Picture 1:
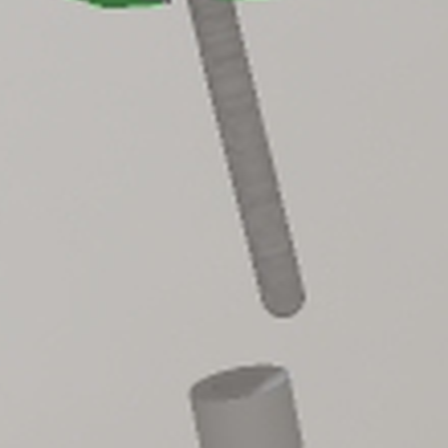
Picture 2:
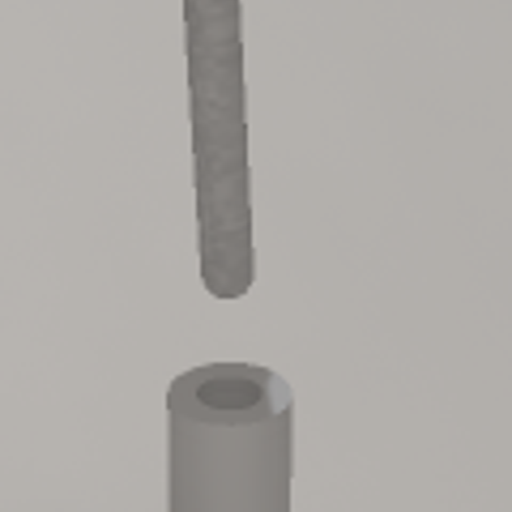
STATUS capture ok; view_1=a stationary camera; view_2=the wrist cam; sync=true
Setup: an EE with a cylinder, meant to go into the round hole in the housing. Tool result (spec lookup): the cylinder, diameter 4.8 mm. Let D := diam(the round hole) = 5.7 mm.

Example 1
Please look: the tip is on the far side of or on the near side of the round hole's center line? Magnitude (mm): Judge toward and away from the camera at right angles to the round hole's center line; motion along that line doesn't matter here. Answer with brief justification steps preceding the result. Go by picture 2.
Picture 2: tip at (228, 295), round hole at (229, 393)
Picture 1: tip at (288, 316), round hole at (238, 382)
Let g be the gap along the axis, d the offset away from picture 2's camera, and s the offset to the right in picture 2
s ≈ 0.0 mm
In picture 2 it looks 8.8 mm out along the axis: 0.86 g + 0.51 d = 8.8
In picture 1 it looks 6.6 mm across the axis (right is positive): 0.55 d + 0.83 s = 6.6
Solving: g = 3.1 mm, d = 12.0 mm
So: far side, 12.0 mm
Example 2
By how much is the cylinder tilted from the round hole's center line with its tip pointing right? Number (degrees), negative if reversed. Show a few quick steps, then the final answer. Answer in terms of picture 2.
Tip at (228, 295)
20 mm back along its center line: (216, 91)
If it were straight, that would be at (227, 90)
The difference has a component of 11.0 px left
At about 11.63 px/mm, that's 11.0 / 11.63 = 0.9 mm
Its rear end leans asin(0.9 / 20) = 3° that way, so its tip points right
So: 3
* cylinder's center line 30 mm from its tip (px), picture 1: (222, 50)
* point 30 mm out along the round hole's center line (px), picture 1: (183, 108)
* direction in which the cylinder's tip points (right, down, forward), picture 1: [0.24, 0.94, 0.25]
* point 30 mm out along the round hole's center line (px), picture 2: (228, 67)
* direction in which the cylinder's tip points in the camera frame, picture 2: [0.05, 0.88, 0.47]
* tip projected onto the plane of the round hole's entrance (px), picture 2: (228, 325)
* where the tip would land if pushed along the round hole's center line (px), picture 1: (293, 343)
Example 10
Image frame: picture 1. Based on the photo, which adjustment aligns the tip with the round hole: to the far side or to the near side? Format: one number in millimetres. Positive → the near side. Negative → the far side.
10.2
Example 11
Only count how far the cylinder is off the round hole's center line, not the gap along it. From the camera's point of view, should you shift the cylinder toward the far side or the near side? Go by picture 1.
The near side
